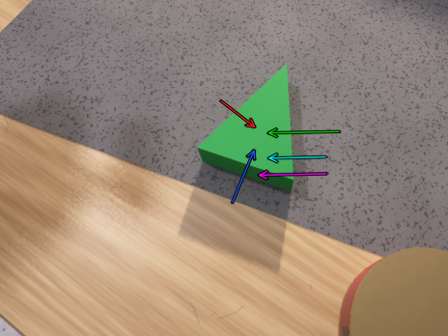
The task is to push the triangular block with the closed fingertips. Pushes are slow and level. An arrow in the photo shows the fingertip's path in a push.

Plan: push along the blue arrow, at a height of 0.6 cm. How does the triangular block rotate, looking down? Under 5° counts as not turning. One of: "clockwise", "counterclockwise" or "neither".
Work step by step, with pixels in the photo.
The push goes from [232, 202] to [253, 150].
In the photo, it goes mostly up.
The center of mass is at [260, 134].
The push's line passes through the center of mass.
Pushing up, through the center of mass, slides it with almost no turn.
Answer: neither
